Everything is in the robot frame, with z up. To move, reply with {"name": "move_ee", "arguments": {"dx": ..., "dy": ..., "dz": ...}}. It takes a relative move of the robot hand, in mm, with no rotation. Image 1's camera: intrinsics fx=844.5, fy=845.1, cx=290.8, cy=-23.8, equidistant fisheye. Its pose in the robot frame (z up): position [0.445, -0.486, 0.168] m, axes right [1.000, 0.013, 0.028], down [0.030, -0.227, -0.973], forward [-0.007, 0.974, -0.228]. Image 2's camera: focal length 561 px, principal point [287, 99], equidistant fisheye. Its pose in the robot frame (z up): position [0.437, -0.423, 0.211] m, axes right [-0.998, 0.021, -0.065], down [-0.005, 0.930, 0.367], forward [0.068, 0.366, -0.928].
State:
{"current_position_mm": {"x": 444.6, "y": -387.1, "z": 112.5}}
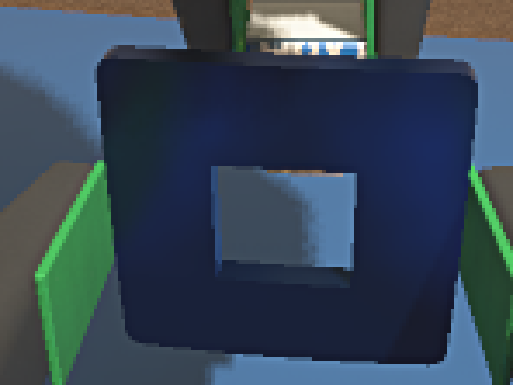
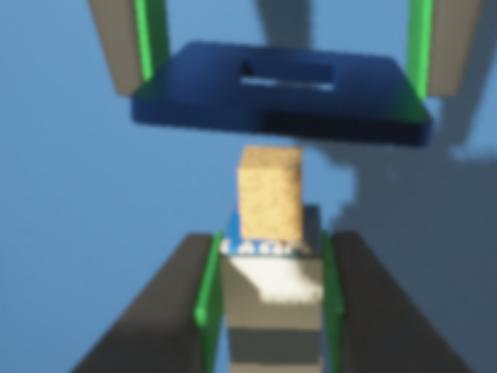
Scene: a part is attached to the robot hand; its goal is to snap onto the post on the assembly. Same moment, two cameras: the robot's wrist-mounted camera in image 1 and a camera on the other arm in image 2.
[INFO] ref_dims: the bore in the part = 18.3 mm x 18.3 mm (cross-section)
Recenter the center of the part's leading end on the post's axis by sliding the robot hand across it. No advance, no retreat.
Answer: {"name": "move_ee", "arguments": {"dx": 2.4, "dy": -0.4, "dz": 4.9}}
